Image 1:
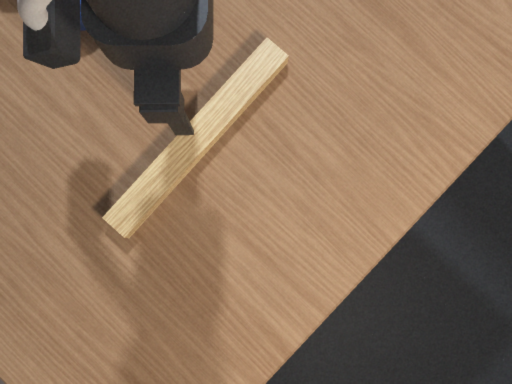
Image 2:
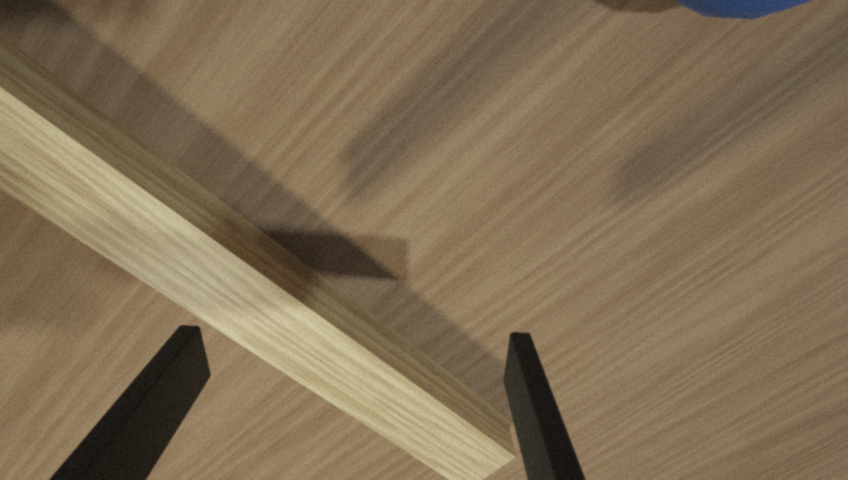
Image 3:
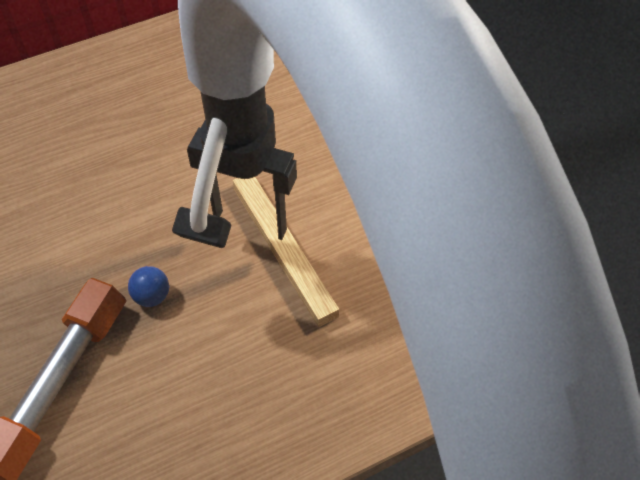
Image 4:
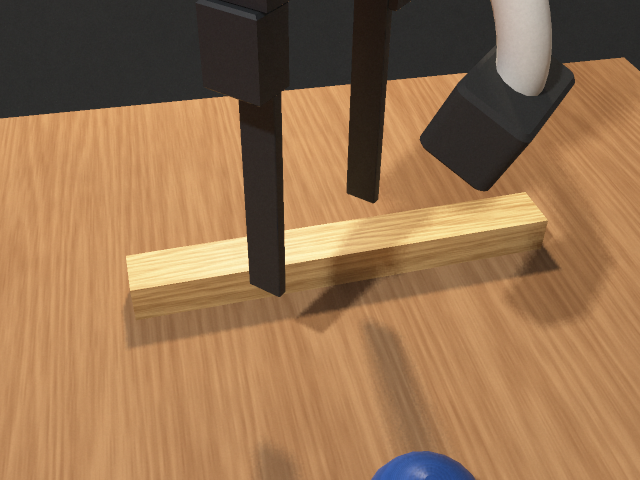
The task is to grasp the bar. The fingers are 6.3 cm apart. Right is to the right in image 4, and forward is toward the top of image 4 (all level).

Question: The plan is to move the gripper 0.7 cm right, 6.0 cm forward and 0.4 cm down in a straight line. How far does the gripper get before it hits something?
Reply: All the way
